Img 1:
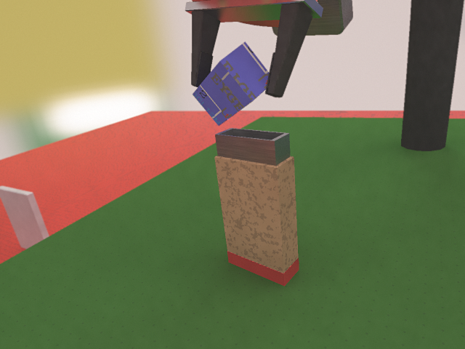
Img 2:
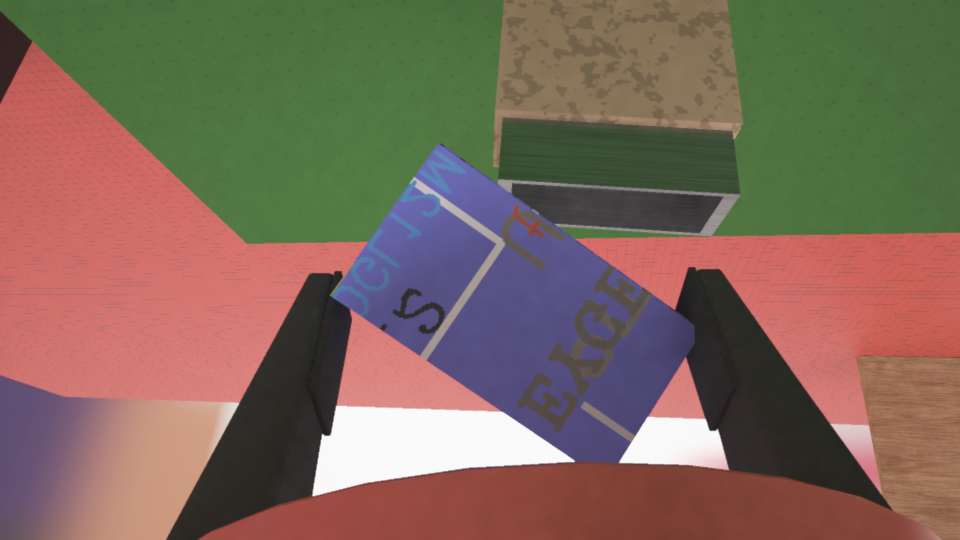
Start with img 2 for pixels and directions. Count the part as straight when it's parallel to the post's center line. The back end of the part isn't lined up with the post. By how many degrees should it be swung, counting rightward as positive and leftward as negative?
+32°

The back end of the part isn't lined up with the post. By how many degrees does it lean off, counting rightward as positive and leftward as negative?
-32°

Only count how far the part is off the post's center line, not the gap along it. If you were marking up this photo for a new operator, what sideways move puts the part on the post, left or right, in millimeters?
Right, 10 mm

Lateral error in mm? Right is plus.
-10 mm

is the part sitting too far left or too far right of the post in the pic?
too far left

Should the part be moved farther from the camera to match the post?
Yes

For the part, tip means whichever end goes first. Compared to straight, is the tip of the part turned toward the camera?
Yes

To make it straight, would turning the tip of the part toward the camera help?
No

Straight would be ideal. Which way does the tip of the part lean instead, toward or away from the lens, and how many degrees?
Toward the lens, 12°
